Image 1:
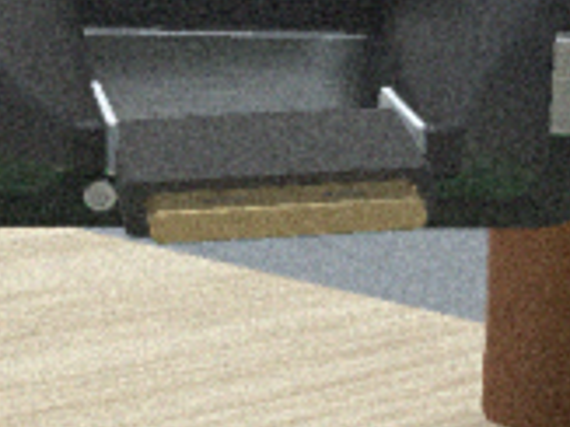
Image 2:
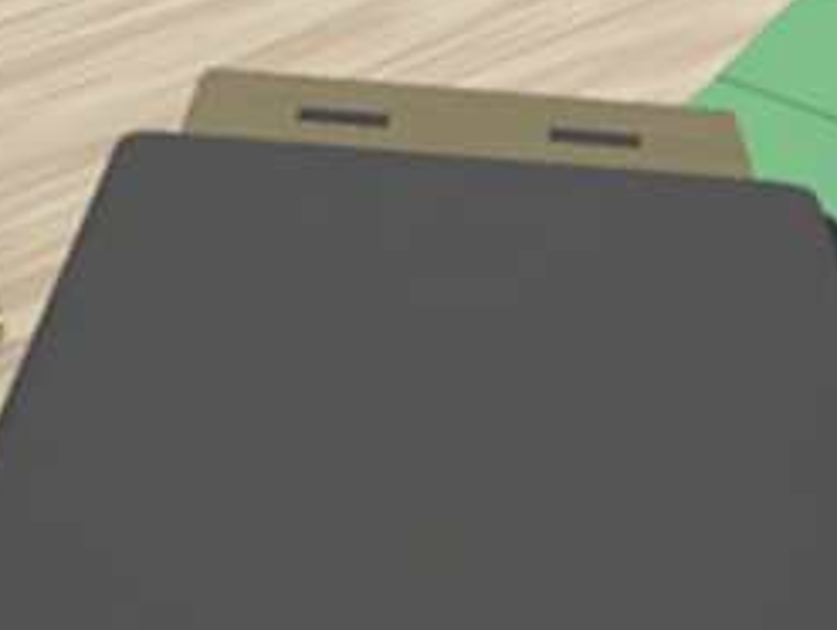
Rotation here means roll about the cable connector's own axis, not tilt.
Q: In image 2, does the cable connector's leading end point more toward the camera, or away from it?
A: Away
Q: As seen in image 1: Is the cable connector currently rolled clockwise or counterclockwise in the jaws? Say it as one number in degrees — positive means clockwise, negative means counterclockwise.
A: -4
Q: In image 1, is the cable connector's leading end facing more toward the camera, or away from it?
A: Toward
